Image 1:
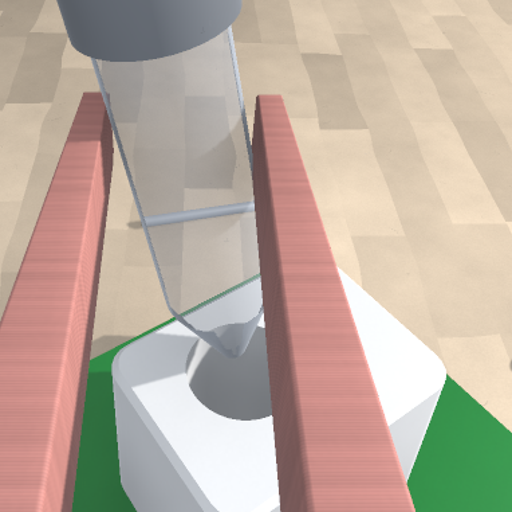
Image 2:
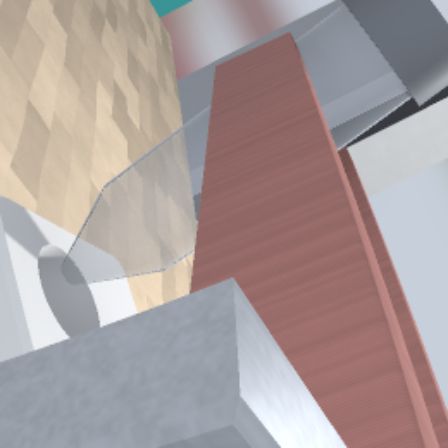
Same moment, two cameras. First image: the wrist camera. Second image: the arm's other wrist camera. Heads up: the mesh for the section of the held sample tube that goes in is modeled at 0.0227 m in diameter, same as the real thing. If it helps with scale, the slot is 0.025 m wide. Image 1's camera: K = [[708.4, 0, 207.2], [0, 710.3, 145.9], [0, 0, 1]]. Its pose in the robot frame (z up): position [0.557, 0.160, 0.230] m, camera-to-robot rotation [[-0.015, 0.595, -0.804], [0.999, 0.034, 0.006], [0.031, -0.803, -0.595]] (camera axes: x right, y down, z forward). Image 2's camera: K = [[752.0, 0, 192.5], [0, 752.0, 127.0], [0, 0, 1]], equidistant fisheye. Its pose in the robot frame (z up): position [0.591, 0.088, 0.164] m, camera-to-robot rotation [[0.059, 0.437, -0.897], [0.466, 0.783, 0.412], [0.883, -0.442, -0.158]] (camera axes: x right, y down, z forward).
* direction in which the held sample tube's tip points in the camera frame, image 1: [0.17, 0.79, 0.60]
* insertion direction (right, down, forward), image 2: [-0.88, 0.44, 0.16]
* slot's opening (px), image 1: [242, 368]
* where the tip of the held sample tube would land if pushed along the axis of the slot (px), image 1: [233, 349]
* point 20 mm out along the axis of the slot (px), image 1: [248, 307]
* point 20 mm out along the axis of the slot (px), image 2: [148, 260]
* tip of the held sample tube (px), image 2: [69, 274]
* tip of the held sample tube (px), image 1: [233, 347]

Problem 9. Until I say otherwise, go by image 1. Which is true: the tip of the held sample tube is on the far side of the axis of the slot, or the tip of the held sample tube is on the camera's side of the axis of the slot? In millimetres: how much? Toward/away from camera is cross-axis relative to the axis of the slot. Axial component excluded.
4.8 mm to the far side

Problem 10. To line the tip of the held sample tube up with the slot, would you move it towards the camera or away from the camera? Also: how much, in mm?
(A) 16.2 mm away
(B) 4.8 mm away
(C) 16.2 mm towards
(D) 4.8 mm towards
D
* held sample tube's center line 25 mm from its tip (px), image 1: [215, 271]

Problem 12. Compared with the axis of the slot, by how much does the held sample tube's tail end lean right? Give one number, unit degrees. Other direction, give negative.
-11

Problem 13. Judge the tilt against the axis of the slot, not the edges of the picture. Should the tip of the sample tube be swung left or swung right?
It should be swung left.
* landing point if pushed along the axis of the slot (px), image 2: [67, 275]

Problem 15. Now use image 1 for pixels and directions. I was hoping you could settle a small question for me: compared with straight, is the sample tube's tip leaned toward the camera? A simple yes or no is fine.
No

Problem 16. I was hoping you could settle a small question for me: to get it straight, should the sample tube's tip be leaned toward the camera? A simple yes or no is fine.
Yes
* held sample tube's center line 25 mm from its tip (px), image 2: [153, 214]
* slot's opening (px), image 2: [70, 295]
